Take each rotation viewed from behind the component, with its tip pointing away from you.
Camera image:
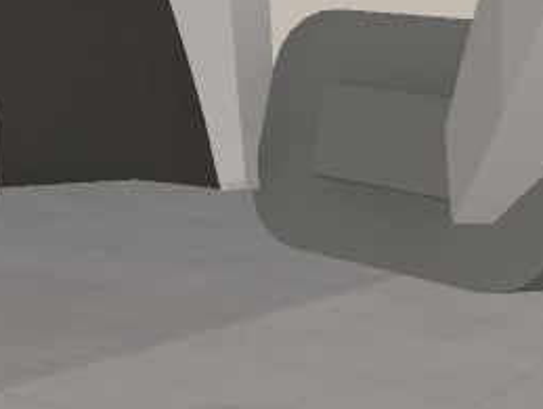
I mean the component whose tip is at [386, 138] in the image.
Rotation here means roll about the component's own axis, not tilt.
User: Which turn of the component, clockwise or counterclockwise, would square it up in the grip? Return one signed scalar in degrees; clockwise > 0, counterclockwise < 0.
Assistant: 16
